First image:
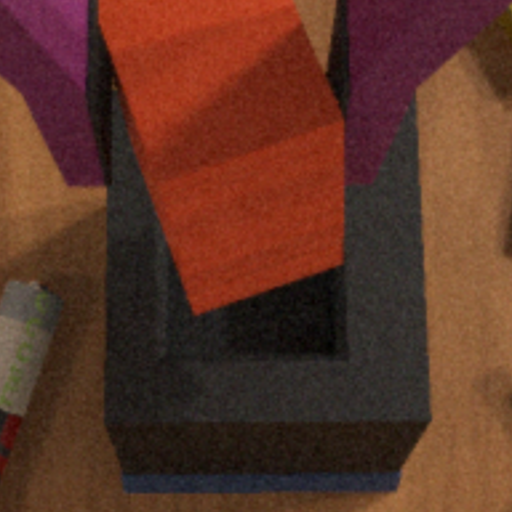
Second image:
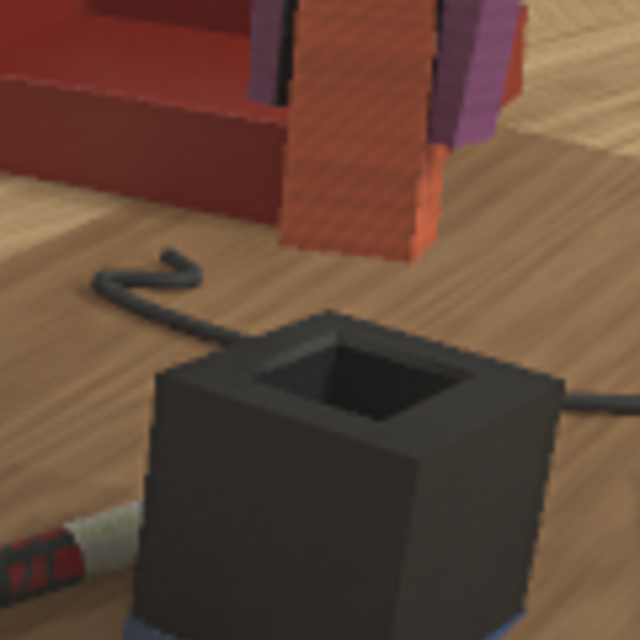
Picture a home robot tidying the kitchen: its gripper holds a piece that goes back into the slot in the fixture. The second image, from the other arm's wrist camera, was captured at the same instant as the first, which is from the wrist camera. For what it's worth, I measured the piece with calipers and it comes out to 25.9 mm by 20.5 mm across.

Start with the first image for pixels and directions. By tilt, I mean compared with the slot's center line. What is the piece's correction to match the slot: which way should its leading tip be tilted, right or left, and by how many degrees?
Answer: Left, 4 degrees
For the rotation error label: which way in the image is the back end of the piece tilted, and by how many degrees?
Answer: Left, 4°
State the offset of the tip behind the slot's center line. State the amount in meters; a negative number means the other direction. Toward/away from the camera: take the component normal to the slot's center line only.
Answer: -0.0005
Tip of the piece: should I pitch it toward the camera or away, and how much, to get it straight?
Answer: Away, 3°
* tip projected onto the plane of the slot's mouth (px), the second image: (343, 370)
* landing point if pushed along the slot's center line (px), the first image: (235, 255)
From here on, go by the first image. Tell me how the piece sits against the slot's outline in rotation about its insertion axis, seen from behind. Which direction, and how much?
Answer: Counterclockwise, 19 degrees
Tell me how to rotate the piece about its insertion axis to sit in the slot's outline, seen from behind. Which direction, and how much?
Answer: Clockwise, 19 degrees
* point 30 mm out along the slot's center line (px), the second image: (380, 190)
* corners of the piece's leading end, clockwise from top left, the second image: (278, 246), (313, 222), (436, 238), (411, 263)
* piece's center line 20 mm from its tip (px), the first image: (225, 136)
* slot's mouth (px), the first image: (250, 252)
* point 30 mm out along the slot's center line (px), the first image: (253, 177)
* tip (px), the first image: (235, 204)
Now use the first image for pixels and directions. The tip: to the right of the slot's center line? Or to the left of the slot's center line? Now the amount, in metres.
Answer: left, 0.0022 m
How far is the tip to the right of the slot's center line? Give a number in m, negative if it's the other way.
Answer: -0.0022
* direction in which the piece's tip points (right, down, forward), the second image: [-0.06, 0.97, 0.22]
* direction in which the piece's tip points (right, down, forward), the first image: [0.08, 0.33, 0.94]
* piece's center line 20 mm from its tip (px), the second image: (371, 115)
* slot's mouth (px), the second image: (356, 373)
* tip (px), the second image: (360, 242)
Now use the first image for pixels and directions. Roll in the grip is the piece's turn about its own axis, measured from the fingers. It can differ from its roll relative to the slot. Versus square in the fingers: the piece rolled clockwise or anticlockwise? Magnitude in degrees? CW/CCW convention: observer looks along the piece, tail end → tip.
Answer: anticlockwise, 19°
